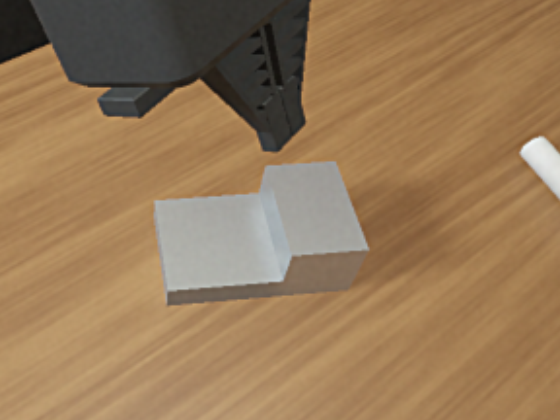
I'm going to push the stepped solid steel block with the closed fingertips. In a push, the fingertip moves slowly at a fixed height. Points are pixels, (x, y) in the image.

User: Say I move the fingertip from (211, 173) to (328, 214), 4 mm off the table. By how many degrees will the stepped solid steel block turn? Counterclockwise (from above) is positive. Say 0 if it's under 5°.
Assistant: -25
